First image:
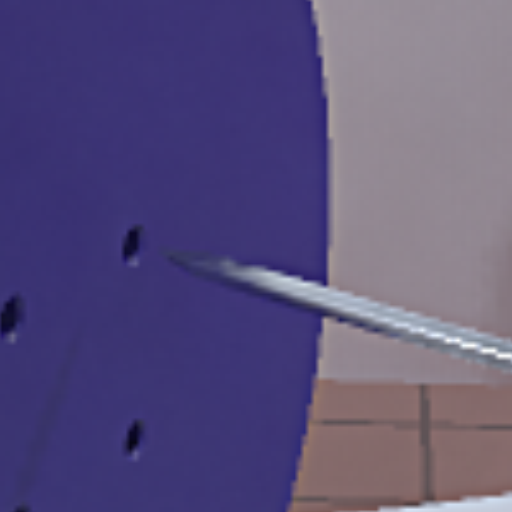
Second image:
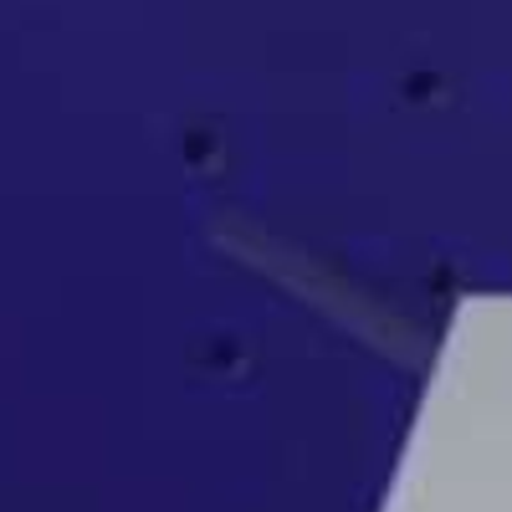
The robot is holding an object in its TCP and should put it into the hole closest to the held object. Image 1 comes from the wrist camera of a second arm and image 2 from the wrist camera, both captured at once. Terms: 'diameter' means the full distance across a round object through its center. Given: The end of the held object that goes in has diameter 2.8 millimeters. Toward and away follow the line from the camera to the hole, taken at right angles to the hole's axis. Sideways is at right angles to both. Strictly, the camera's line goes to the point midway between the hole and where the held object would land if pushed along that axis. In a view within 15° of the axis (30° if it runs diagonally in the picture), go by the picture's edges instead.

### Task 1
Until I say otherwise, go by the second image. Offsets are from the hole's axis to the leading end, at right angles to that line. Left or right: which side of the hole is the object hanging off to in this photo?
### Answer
left
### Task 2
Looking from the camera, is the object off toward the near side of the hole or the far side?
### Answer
Far side
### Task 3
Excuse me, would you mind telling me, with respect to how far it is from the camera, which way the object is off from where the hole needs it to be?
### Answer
Too far from the camera
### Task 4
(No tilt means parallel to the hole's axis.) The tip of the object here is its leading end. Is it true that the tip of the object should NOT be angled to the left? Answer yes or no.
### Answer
yes
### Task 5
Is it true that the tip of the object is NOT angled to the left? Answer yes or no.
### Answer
no
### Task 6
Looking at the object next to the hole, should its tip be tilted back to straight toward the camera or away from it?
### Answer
Its tip should be tilted back toward the camera.
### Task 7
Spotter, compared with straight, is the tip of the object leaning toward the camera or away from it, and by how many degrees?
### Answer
Away from the camera, 7°
